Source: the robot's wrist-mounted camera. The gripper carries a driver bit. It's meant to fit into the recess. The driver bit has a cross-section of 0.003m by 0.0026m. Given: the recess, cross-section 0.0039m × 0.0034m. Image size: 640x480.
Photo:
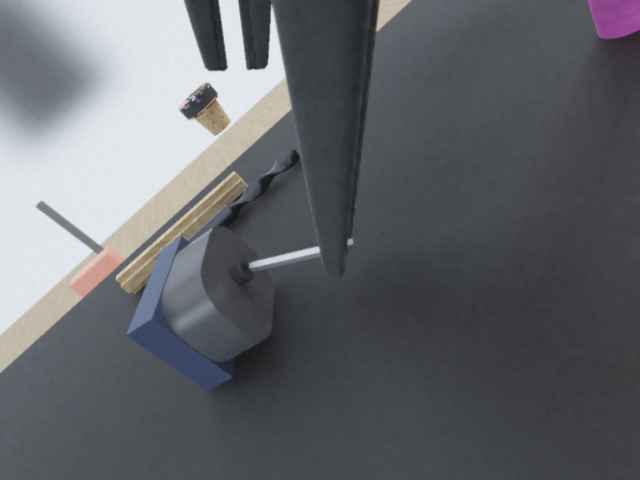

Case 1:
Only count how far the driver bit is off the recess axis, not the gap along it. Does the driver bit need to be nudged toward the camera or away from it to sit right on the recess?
Toward it
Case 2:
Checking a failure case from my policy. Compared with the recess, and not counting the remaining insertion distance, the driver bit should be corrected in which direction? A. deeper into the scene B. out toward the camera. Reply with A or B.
B
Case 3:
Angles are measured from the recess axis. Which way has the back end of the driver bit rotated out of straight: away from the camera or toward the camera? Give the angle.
Toward the camera, 9°
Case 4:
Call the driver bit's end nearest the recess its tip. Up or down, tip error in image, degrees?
Up 16°
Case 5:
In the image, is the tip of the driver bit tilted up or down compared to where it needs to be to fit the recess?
up
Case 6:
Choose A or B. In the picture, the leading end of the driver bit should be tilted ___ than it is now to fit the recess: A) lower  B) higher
A
